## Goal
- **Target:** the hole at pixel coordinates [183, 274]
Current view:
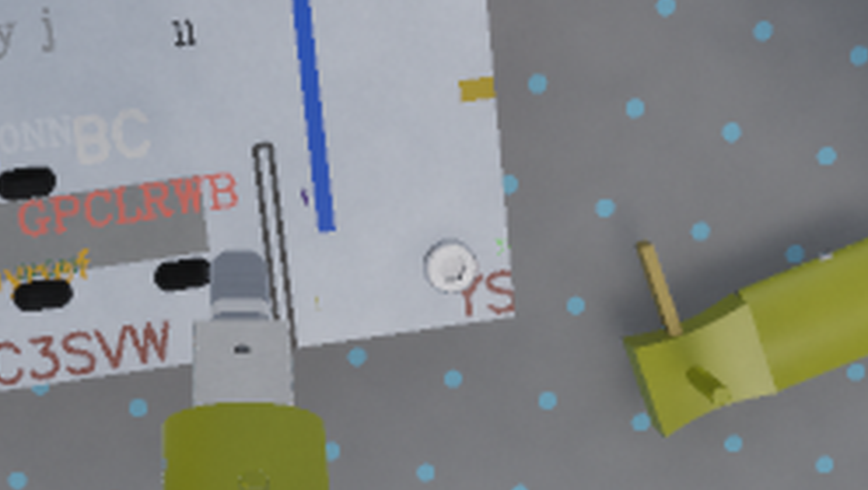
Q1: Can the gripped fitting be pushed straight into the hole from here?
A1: Not yet. Swing the gripped fitting's back end 4 deg to the right and 21 deg toward the top of the picture, pivoting on its leading end. Turn it 7 deg anticlockwise, as seen from its back end. Move the gripped fitting 3 mm to the left and 5 mm toward the bottom of the picture. Then slide it straight in.
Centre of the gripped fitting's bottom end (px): (238, 258)
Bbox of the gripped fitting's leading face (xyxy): [217, 250, 259, 267]
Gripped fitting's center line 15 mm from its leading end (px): (241, 362)
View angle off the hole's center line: 12 deg
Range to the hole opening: 21.0 cm
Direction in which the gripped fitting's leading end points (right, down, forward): [0.00, -0.62, 0.79]
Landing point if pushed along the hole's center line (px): (218, 217)
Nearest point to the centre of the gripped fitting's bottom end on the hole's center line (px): (200, 321)
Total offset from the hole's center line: 6 mm
